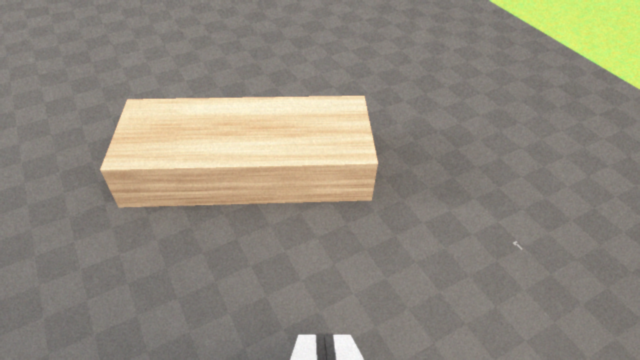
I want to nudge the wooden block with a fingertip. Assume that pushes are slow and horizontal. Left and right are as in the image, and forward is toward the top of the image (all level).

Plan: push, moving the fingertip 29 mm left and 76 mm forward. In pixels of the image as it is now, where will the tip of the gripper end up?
[247, 151]

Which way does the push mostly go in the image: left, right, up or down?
up

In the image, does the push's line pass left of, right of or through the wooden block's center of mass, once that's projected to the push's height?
Through it

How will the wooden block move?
It slides along with almost no turn.
